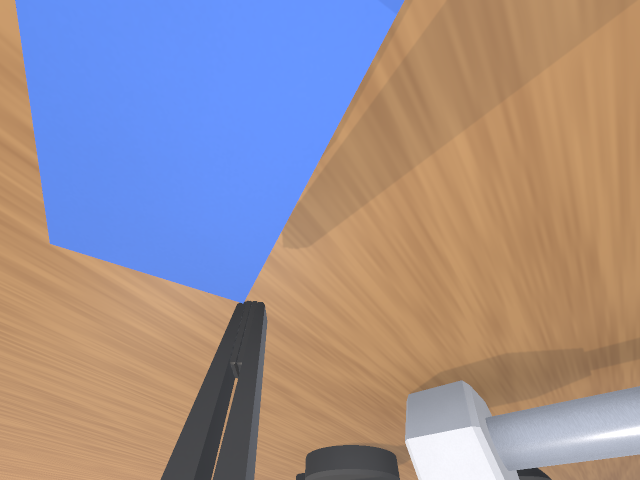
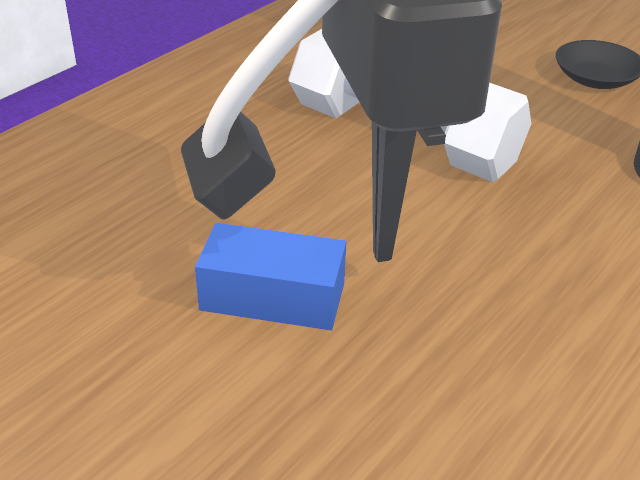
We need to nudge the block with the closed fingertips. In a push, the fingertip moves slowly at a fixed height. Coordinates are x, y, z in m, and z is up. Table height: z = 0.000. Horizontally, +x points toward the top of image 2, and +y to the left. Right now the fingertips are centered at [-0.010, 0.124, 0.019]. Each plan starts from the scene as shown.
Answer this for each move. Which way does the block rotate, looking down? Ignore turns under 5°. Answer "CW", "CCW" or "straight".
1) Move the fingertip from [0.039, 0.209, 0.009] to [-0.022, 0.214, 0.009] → CCW
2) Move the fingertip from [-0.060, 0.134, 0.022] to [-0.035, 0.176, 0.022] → straight
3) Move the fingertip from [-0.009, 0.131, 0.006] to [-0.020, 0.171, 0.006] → straight
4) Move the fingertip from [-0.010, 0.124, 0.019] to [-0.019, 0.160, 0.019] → straight
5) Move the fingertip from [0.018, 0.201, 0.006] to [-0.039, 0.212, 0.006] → CCW
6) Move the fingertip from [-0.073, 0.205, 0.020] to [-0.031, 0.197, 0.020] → CW
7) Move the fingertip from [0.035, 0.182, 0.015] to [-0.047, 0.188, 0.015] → CW
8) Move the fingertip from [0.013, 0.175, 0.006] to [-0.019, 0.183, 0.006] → CW
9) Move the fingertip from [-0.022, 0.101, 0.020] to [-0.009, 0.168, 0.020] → CCW
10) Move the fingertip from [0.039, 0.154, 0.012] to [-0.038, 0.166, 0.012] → CW
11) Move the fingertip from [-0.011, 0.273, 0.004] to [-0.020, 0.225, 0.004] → straight
